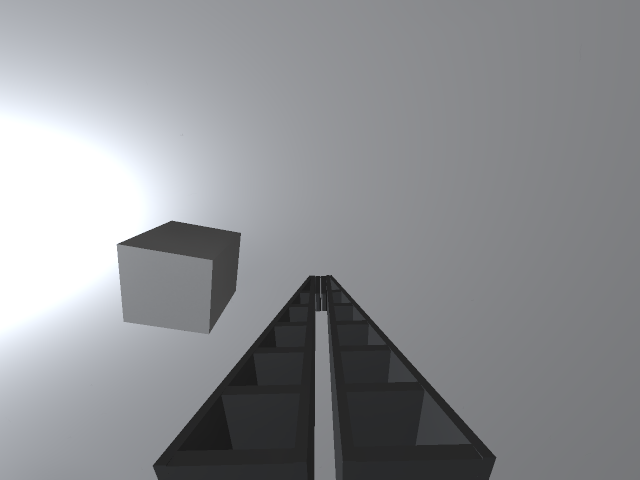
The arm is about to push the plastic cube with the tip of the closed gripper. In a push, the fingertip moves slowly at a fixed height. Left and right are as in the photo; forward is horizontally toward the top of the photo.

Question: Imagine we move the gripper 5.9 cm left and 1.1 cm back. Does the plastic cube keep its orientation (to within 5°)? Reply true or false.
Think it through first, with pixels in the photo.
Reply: The push goes from [320, 283] to [195, 304].
In the photo, it goes mostly left.
The center of mass is at [188, 272]. Projected to the push's height, it's at [185, 275].
The push's line passes below the center of mass.
Pushing left, below the center of mass, turns it clockwise.
Answer: false
